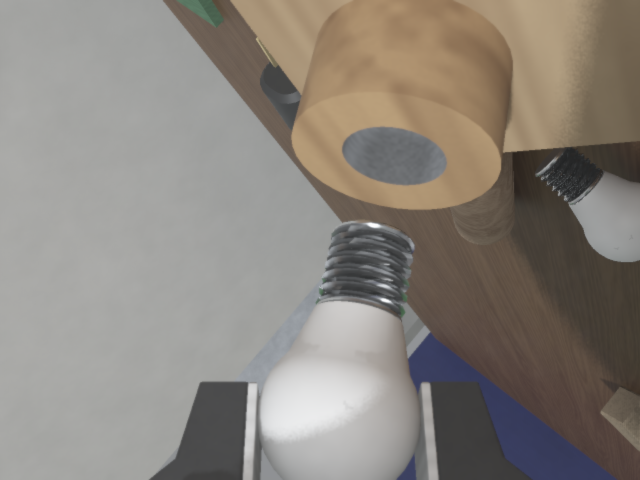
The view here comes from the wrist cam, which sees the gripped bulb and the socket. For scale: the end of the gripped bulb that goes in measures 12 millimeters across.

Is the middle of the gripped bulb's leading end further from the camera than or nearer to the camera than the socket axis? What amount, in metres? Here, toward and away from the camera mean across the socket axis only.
0.0173 m further

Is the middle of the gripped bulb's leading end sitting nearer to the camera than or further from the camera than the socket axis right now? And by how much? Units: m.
0.0173 m further

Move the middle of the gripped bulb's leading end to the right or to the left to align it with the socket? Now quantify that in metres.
0.0005 m right

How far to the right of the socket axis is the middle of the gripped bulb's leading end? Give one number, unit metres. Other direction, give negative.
-0.0005

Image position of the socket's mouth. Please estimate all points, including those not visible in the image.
[393, 157]

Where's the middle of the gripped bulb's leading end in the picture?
[373, 238]

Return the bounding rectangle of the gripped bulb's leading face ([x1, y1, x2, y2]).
[333, 218, 415, 256]

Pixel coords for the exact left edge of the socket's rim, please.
[342, 148]

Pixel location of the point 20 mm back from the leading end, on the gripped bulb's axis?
[346, 377]

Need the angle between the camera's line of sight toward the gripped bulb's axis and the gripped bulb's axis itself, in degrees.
65

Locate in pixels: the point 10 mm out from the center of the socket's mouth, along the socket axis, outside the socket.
[379, 231]

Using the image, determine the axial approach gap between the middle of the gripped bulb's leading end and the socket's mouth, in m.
0.0027

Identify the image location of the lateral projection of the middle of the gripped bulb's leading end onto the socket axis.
[389, 177]

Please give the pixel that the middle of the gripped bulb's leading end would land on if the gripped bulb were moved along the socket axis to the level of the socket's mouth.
[377, 221]
